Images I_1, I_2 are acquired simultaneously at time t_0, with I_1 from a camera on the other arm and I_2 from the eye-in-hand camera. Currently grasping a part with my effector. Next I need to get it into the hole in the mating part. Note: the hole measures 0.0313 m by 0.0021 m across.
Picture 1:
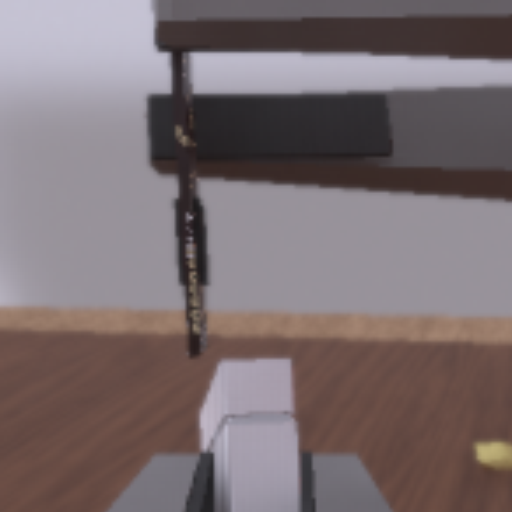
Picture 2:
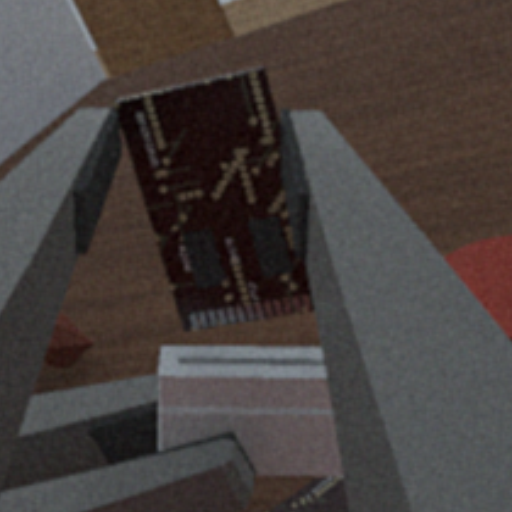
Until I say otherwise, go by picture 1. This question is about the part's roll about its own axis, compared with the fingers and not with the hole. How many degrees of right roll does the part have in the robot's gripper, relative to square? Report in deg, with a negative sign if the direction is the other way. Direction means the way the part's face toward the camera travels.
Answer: -7
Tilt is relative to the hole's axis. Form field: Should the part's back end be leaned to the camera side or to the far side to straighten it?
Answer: The back end should be leaned 16° to the far side.
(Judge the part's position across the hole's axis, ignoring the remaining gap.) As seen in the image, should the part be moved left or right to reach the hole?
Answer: Right
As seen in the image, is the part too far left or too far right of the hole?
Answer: Too far left
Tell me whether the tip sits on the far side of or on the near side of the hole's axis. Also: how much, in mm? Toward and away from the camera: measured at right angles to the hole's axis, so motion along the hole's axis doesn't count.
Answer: near side, 0.4 mm
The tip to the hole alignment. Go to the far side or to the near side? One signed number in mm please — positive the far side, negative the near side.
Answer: 0.4
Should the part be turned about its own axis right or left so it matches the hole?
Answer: right
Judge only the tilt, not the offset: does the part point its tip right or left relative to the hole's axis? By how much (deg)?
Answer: 0°
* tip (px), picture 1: [199, 353]
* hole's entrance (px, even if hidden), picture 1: [240, 390]
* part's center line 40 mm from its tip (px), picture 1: [182, 80]
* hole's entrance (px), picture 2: [255, 361]
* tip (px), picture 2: [255, 318]
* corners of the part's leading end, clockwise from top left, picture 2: [185, 328], [328, 304], [328, 309], [184, 332]
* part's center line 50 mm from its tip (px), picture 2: [190, 94]
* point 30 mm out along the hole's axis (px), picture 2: [258, 225]
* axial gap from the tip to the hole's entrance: 5.8 mm
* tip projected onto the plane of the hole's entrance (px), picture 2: [255, 343]
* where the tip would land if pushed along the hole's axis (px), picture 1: [201, 391]
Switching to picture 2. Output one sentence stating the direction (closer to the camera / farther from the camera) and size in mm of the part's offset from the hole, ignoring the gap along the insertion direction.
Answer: The part is 5.7 mm farther from the camera.
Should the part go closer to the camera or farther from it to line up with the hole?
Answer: Closer
